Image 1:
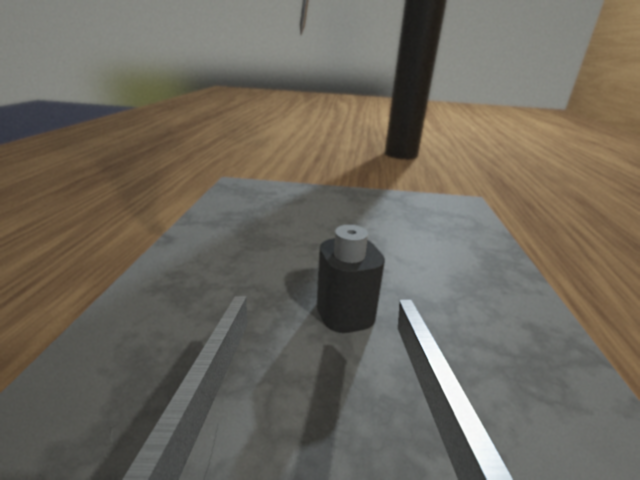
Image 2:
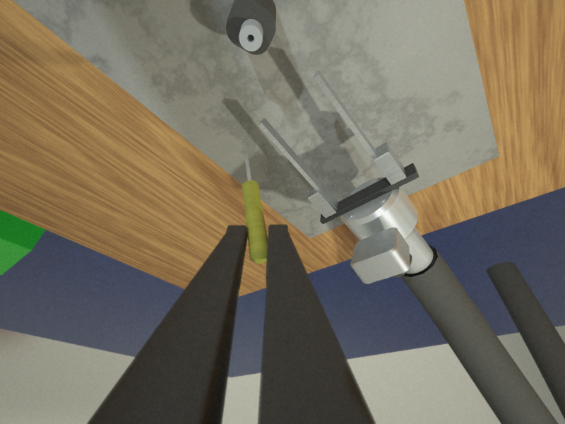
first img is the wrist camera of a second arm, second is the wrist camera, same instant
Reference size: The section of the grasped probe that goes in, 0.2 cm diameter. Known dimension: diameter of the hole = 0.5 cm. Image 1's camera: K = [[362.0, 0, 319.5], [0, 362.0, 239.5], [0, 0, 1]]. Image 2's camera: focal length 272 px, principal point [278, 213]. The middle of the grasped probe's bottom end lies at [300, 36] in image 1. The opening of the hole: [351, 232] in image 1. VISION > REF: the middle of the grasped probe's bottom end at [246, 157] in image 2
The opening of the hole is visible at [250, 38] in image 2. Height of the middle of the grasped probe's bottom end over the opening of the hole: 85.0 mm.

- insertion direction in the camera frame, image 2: [0.00, -0.76, 0.65]

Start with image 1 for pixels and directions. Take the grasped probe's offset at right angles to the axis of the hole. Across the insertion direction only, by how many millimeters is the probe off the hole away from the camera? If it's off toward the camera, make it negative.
-27.6 mm
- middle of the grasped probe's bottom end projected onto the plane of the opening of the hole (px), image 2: [254, 91]
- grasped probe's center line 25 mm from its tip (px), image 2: [250, 184]
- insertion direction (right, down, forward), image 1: [-0.05, 0.87, 0.49]

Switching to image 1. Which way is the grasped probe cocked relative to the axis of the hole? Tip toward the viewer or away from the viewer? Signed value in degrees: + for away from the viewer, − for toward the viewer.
+5
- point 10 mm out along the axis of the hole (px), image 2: [249, 43]
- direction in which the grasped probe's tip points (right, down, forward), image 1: [-0.18, 0.81, 0.55]
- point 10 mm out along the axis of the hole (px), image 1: [353, 214]
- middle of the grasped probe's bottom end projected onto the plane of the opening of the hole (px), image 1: [297, 257]
